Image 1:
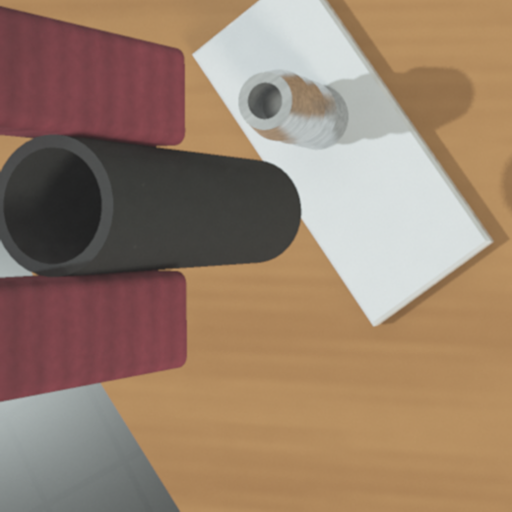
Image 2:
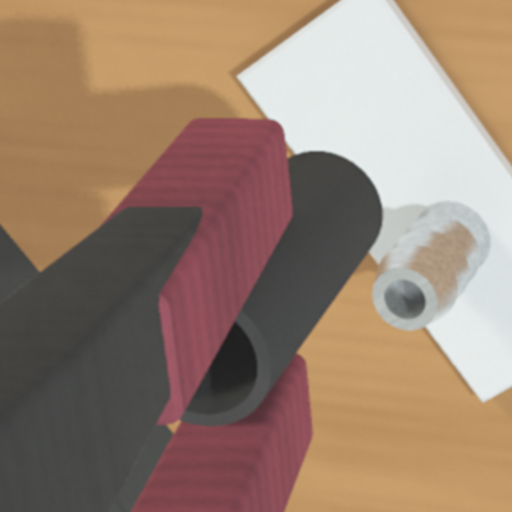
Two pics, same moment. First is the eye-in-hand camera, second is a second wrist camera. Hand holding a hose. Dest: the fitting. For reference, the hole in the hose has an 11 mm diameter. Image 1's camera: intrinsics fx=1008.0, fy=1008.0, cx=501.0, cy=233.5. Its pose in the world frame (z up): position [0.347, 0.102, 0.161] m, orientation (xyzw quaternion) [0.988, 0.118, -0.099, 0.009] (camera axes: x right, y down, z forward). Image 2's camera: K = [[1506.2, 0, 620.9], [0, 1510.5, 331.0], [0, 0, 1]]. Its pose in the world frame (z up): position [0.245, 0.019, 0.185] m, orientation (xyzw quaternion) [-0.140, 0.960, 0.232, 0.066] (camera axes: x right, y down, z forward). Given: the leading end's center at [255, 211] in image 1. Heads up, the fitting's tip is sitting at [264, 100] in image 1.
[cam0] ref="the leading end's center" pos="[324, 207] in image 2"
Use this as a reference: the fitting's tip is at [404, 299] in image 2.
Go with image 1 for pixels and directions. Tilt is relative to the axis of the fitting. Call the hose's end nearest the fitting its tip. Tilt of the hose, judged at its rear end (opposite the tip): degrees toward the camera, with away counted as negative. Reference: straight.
-4°
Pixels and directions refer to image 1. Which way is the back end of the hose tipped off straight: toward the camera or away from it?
The back end is tipped away from the camera.
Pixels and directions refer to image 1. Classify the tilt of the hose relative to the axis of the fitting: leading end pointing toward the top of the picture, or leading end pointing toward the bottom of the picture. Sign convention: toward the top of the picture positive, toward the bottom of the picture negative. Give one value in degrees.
+1
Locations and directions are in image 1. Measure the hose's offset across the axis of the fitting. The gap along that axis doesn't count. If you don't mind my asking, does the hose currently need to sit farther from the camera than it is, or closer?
farther
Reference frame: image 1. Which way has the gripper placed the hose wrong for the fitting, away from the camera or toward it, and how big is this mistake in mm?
Toward the camera, 7.3 mm.
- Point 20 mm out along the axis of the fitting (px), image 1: [195, 79]
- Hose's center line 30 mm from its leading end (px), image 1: [106, 207]
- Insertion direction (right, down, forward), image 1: [0.20, 0.00, 0.98]
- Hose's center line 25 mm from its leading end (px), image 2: [247, 299]
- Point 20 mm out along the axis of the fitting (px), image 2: [346, 374]
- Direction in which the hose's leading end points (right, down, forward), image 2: [0.12, -0.42, 0.90]
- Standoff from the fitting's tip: 12.1 mm
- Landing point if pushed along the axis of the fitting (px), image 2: [362, 171]
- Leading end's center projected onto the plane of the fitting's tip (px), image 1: [293, 213]
